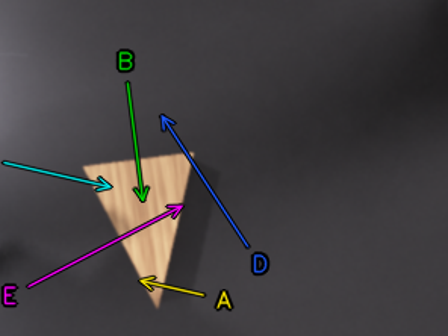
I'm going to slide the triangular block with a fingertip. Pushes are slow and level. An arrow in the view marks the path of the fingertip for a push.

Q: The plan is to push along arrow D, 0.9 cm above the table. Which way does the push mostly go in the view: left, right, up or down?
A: up

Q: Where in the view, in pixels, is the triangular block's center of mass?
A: [145, 210]

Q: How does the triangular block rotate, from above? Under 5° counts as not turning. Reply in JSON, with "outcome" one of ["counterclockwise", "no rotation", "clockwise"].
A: {"outcome": "counterclockwise"}
